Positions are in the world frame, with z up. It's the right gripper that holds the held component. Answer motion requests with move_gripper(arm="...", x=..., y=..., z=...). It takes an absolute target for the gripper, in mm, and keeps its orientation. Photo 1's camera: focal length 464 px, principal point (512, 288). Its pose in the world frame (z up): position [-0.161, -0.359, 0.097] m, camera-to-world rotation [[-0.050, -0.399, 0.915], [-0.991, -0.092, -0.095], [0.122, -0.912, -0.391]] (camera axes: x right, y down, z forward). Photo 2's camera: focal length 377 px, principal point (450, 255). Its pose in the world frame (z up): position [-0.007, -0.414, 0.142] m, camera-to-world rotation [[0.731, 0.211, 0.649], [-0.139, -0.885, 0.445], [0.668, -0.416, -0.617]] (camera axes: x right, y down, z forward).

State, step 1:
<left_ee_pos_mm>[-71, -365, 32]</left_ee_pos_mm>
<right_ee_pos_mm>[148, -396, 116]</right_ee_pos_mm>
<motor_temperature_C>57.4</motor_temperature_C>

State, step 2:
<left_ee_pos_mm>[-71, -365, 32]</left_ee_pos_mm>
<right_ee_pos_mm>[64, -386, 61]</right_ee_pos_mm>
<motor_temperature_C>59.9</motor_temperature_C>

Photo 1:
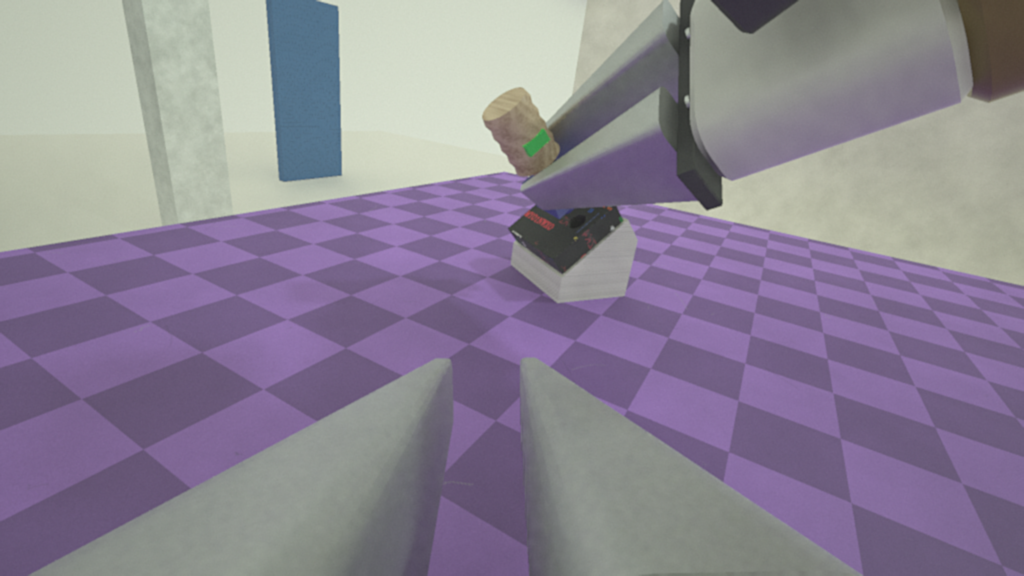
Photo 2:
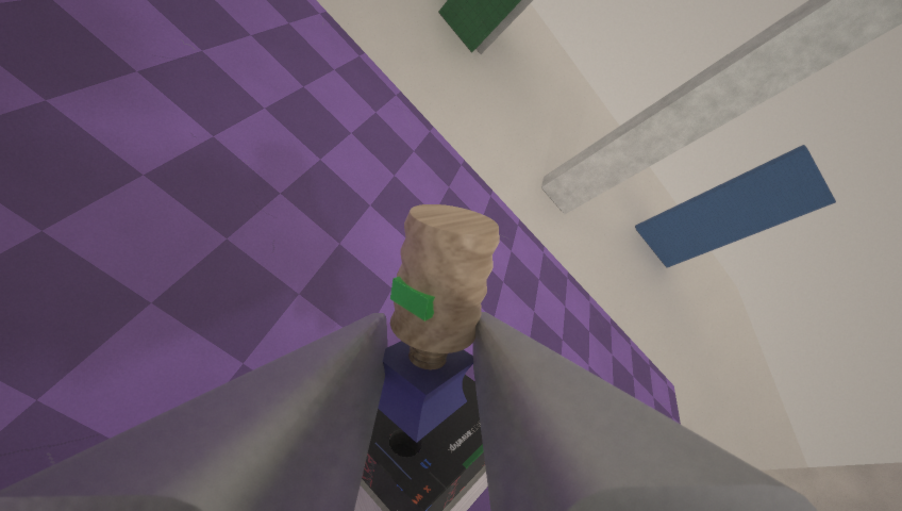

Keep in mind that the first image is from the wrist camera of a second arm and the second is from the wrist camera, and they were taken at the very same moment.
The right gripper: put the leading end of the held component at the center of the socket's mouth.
move_gripper(arm="right", x=64, y=-392, z=55)

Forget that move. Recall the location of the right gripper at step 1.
[148, -396, 116]

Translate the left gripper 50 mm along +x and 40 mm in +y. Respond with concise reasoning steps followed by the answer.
Now at [-71, -365, 32]
Move by [50, 40, 0]
x: -71 + 50 = -21
y: -365 + 40 = -325
z: 32 + 0 = 32
=> move_gripper(arm="left", x=-21, y=-325, z=32)
